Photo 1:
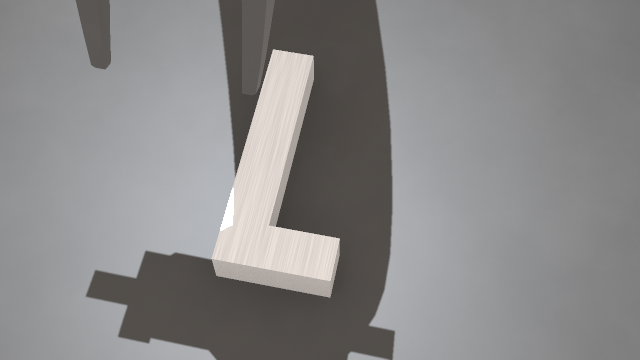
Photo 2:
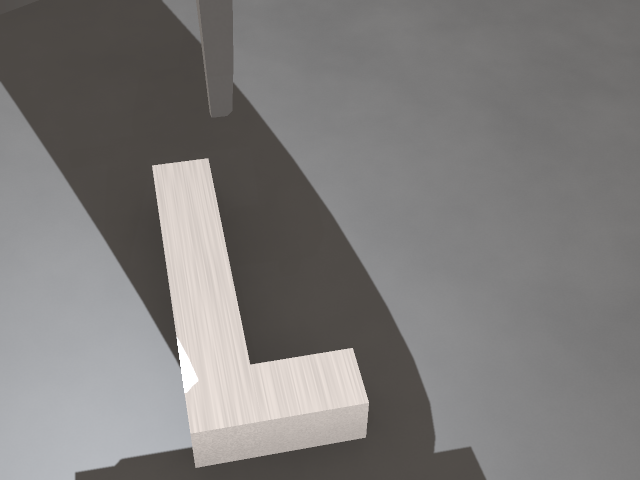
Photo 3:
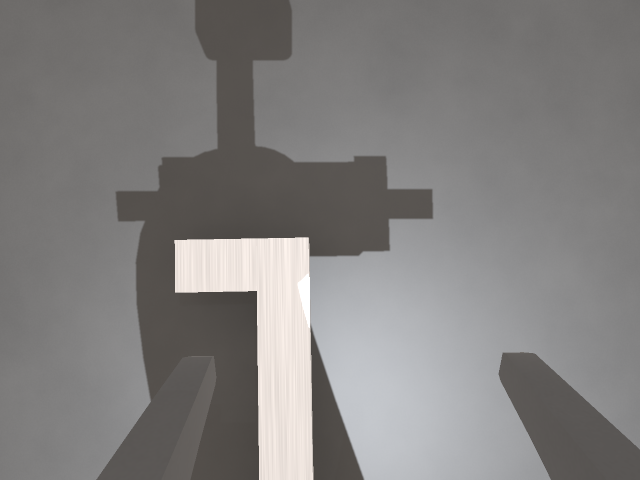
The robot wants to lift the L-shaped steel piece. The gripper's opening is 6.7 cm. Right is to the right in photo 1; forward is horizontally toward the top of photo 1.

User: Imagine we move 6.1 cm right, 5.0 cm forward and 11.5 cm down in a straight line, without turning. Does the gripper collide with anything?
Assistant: No.
